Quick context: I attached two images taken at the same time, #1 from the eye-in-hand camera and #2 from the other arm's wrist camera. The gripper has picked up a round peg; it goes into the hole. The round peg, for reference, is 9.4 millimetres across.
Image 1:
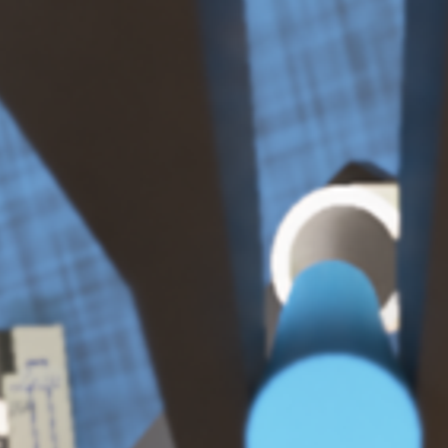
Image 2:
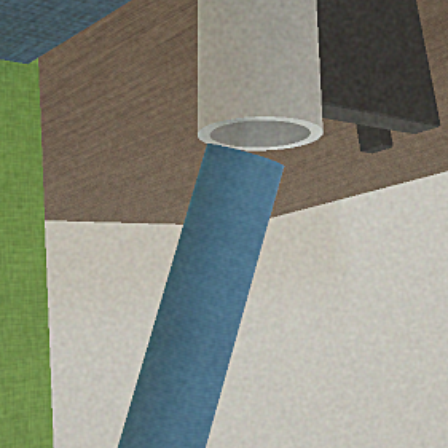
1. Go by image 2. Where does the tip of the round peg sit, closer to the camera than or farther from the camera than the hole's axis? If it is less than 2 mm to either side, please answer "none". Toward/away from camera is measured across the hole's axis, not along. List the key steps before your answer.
Image 2: tip at (245, 155), hole at (260, 134)
Image 1: tip at (330, 308), hole at (343, 265)
Let g be the gap along the axis, d the offset away from image 2's camera, and s the offset to the right in image 2
s ≈ -1.8 mm
In image 2 it looks 2.3 mm out along the axis: 0.96 g + 0.27 d = 2.3
In image 1 it looks 3.9 mm across the axis (down is positive): -0.79 d - 0.62 s = 3.9
Solving: g = 3.4 mm, d = -3.5 mm
=> closer
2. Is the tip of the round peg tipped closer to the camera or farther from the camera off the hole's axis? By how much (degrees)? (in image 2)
9 degrees closer
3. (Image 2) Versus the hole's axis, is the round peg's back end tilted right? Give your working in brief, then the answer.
Tip at (245, 155)
30 mm back along its center line: (171, 414)
If it were straight, that would be at (250, 433)
The difference has a component of 81.8 px left
At about 9.26 px/mm, that's 81.8 / 9.26 = 8.8 mm
Its back end leans asin(8.8 / 30) = 17° that way, so its tip points right
=> no
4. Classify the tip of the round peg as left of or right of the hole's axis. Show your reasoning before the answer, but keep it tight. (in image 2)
Tip at (245, 155), hole at (260, 134)
Gap along the axis ≈ 3.4 mm
Pushed straight in, it lands at (244, 127)
Its miss has a component of 15.0 px left
Scale that way ≈ 8.33 px/mm
Offset = 15.0 / 8.33 = 1.8 mm
=> left
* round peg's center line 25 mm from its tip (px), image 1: (331, 334)
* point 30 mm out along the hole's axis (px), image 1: (231, 284)
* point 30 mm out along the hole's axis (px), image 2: (266, 396)
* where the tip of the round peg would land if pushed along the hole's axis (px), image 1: (341, 305)
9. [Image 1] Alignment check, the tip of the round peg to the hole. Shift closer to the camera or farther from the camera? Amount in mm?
0.9 mm closer
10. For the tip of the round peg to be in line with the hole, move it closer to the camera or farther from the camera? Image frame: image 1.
closer
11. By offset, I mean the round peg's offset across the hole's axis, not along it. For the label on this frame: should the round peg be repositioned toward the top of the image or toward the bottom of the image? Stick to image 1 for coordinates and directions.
Top
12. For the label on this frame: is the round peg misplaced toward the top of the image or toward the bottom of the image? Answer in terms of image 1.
Bottom
